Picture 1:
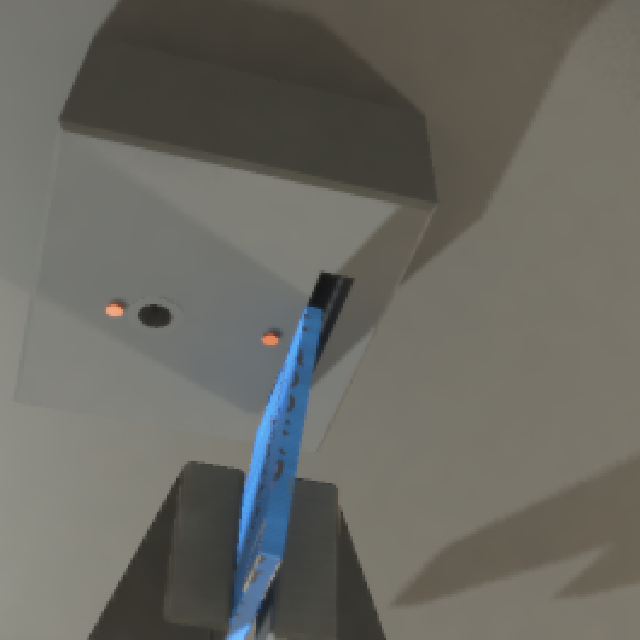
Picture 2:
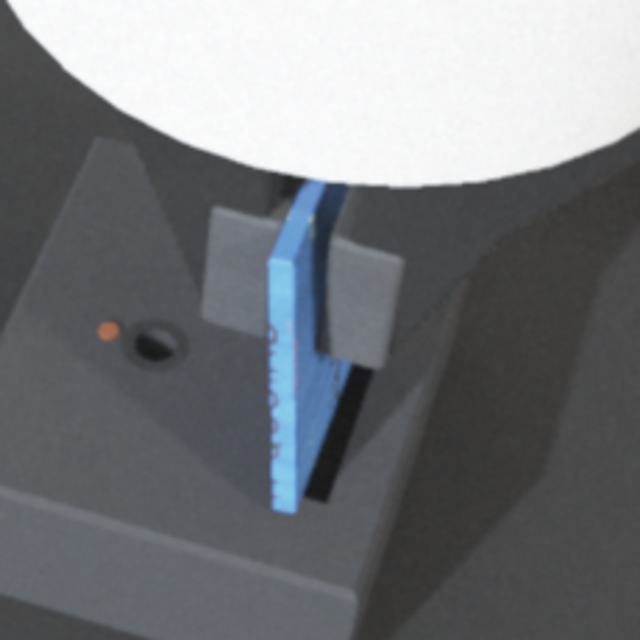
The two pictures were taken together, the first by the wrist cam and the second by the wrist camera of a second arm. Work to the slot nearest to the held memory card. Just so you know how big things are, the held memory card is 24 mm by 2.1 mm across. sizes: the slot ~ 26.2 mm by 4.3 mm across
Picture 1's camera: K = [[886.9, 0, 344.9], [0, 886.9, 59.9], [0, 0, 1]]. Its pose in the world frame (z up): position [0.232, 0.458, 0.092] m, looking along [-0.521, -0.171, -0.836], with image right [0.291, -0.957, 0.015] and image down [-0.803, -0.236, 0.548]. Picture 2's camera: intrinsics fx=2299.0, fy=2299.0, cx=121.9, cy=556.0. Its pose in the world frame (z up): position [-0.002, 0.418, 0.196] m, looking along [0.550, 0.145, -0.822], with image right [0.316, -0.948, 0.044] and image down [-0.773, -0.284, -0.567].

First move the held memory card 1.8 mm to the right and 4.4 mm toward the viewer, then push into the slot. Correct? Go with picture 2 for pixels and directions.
No. That move goes the wrong way. Swing the held memory card's back end 7 degrees to the right and 4 degrees toward the viewer, pivoting on its leading end. Move the held memory card 1.8 mm to the right and 4.4 mm away from the viewer. Then slide it straight in.
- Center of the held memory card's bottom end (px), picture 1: (289, 372)
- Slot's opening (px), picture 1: (308, 344)
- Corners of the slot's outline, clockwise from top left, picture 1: (320, 271), (355, 278), (297, 409), (266, 403)
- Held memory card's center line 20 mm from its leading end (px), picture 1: (261, 514)
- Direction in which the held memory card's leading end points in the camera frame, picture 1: [0.09, -0.46, 0.88]
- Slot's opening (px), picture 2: (341, 398)
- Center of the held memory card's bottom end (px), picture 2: (318, 423)
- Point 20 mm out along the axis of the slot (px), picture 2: (368, 263)
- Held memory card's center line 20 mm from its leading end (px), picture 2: (318, 272)
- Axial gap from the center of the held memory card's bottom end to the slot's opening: 1.0 mm
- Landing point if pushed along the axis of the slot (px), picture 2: (317, 429)
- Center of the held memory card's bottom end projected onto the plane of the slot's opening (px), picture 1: (289, 365)

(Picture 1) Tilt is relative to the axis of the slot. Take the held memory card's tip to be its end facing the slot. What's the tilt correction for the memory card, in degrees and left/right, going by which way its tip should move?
7° left
